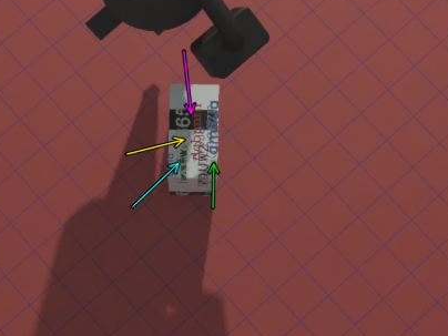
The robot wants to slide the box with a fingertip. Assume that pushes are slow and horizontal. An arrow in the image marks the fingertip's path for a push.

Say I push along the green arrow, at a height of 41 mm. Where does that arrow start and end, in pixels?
From (213, 208) to (213, 163)

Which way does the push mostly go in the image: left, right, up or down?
up

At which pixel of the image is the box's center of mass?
(193, 141)

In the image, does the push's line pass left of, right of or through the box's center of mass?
Right of it

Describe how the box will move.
It slides, and turns counterclockwise by about 20° (seen from above).
